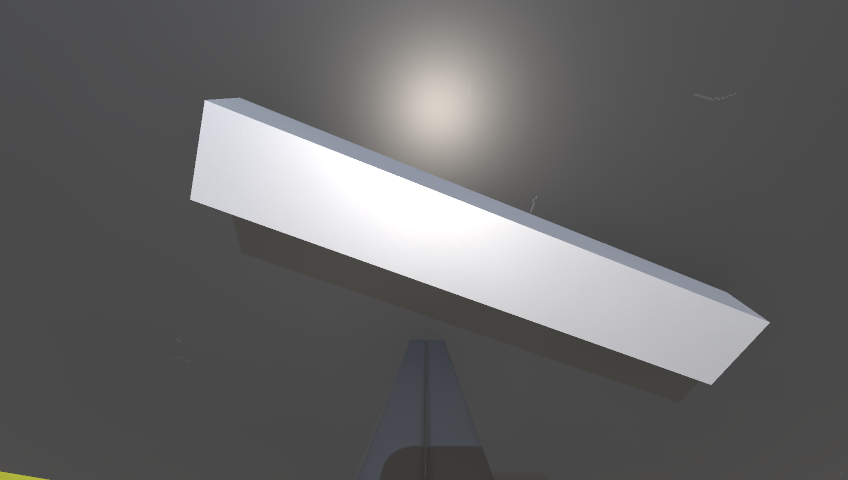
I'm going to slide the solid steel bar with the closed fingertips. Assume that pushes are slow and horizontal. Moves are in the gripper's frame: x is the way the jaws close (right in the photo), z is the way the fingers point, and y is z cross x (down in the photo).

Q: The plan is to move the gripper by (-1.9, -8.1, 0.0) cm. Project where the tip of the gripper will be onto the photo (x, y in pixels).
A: (372, 154)

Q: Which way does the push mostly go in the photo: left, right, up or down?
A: up

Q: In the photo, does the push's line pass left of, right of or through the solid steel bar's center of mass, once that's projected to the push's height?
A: Left of it

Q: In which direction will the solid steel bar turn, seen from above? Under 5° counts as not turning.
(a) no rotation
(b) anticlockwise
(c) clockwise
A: c

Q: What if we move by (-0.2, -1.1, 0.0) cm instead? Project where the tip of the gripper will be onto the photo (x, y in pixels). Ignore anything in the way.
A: (422, 331)

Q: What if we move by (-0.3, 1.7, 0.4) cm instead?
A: (419, 377)
